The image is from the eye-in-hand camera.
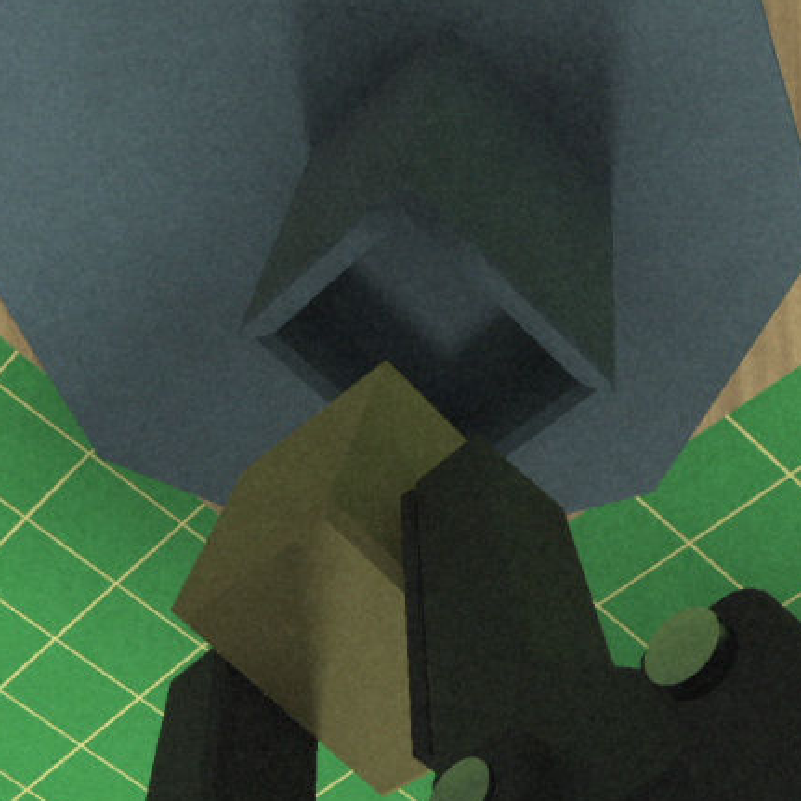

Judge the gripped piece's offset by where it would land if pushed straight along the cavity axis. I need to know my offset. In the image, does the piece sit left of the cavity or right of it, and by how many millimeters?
Right of it, 1.1 mm
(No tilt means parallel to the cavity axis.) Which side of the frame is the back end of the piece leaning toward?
Left
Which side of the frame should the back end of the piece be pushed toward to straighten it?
Right
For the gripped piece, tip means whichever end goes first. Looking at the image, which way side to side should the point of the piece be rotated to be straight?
Left
